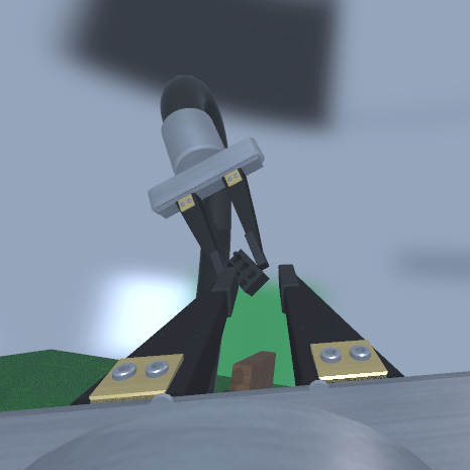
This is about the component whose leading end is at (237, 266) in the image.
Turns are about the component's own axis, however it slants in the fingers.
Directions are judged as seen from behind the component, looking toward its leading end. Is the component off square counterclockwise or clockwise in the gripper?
Clockwise
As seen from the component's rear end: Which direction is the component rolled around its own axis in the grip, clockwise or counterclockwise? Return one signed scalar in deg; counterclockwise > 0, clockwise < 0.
-18
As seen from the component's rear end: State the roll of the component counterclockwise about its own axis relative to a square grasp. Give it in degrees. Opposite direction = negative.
-18
